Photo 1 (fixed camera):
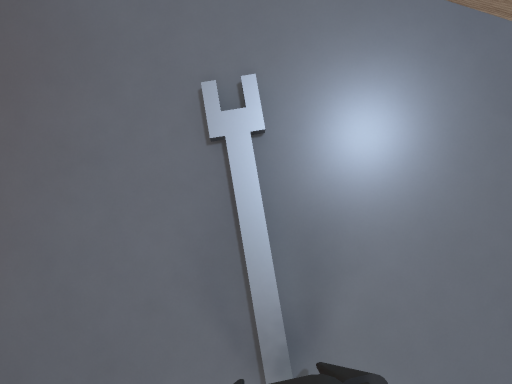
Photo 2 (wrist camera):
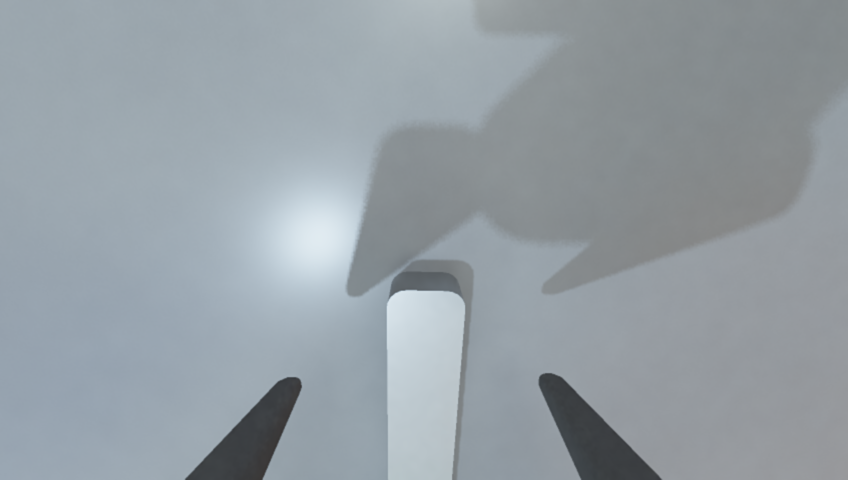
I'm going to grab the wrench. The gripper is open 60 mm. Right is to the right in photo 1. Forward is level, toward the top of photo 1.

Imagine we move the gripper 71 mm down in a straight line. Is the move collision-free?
No
